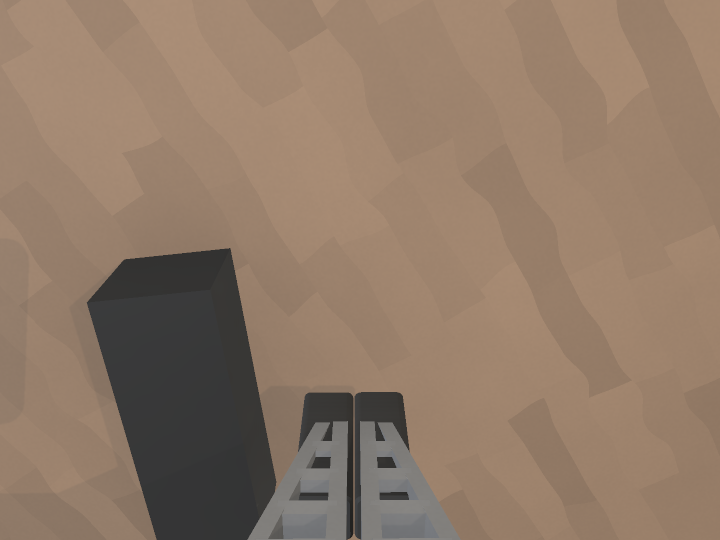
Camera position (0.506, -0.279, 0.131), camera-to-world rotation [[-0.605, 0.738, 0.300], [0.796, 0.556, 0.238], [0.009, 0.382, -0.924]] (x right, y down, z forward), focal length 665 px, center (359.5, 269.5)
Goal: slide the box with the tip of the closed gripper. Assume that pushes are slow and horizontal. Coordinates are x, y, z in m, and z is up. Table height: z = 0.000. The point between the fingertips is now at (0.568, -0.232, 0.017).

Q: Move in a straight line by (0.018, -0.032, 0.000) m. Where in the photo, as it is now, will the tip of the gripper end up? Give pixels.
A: (172, 390)

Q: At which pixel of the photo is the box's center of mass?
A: (195, 405)

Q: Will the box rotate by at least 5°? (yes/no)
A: yes
